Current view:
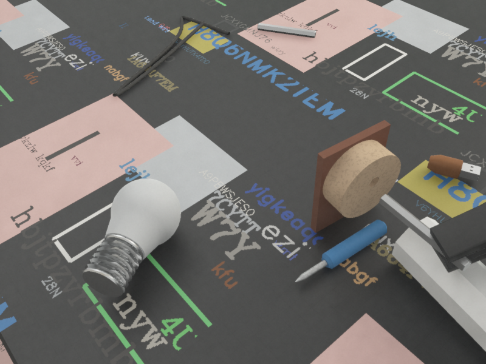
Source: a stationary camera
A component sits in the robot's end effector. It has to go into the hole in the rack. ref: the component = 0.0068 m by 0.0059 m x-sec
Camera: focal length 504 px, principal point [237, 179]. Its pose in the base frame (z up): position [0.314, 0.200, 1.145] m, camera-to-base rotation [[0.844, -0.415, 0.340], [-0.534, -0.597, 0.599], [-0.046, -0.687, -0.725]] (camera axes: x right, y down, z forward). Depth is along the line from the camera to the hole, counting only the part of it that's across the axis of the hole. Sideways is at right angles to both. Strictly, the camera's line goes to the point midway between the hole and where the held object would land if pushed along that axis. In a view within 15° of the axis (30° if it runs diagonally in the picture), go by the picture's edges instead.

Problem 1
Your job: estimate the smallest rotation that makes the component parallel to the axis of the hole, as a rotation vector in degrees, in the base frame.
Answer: [2, 0, -1]
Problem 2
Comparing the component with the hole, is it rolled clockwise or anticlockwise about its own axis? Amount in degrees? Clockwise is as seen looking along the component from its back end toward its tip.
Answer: Unclear from this view: probably between 11° clockwise and 27° anticlockwise. A closer look or another angle would help.
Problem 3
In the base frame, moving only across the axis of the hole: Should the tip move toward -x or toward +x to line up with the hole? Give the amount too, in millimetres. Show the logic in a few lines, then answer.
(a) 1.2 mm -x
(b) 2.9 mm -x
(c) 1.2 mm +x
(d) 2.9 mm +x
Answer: Move toward the bottom of the picture ≈ -3.7 mm, along [-0.80, 0.00, -0.60]
Move further from the camera ≈ -0.1 mm, along [0.60, 0.00, -0.80]
x: -3.7 × -0.8 + -0.1 × 0.6 = 2.9 mm
So: d
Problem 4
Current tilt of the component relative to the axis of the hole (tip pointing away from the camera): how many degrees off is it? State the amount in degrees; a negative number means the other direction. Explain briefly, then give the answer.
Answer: Tip at [382, 198]
50 mm back along its center line: [455, 257]
If it were straight, that would be at [453, 260]
The difference has a component of 0.5 px nearer to the camera
At about 0.54 px/mm, that's 0.5 / 0.54 = 0.9 mm
Its back end leans asin(0.9 / 50) = 1° that way, so its tip points further from the camera
So: 1
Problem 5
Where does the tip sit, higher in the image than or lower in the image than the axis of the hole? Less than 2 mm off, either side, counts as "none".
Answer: lower
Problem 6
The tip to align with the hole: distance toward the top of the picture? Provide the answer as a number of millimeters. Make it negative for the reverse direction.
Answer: 3.7
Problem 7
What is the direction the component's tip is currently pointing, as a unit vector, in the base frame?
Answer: [-0.02, 1.00, -0.04]
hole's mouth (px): [374, 181]
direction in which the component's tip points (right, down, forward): [-0.55, -0.57, 0.62]
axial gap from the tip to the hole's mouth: 10.6 mm
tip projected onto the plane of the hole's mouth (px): [369, 186]
